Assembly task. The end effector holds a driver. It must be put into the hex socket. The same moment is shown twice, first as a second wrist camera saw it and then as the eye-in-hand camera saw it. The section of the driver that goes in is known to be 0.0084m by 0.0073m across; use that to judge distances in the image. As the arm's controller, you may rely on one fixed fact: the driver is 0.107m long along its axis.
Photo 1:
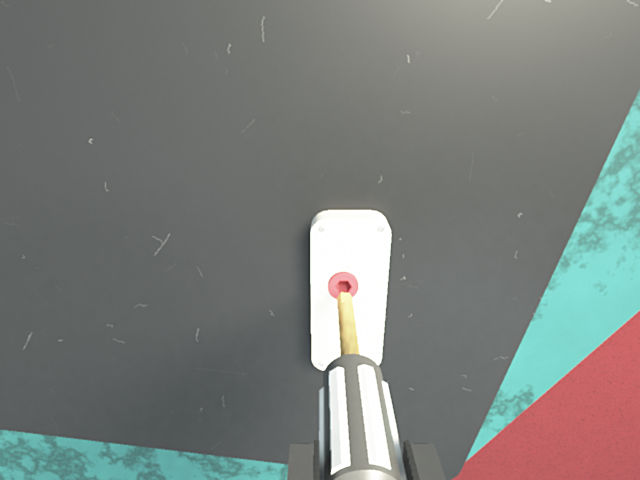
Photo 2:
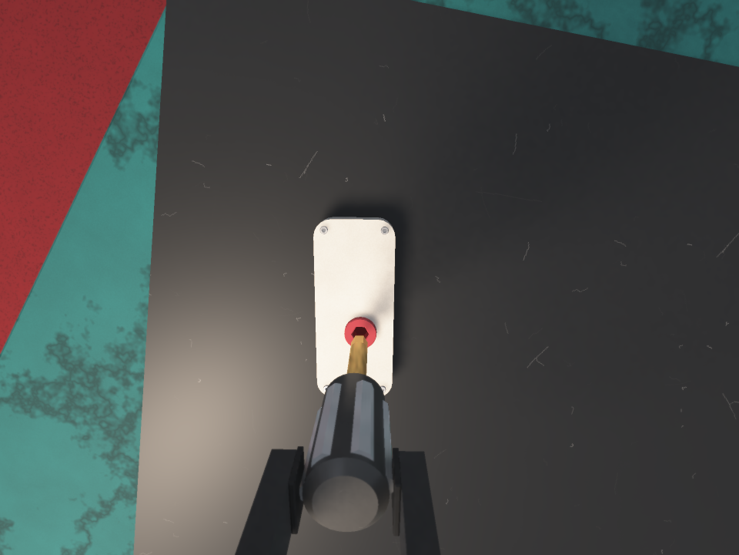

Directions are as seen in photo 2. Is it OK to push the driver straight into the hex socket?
Yes. It's lined up and straight, so slide it straight in.
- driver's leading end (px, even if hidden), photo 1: [344, 298]
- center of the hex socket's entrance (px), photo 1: [343, 287]
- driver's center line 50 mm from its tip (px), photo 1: [351, 364]
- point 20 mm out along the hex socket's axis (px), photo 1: [345, 308]
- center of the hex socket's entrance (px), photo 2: [360, 334]
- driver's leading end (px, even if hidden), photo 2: [359, 342]
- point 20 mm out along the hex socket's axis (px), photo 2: [358, 349]
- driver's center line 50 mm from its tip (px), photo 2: [355, 391]
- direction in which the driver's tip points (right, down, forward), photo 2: [0.01, -0.23, 0.97]
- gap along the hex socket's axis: 0.0109 m
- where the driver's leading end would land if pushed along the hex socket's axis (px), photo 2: [360, 334]
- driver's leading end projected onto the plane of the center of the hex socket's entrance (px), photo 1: [343, 287]
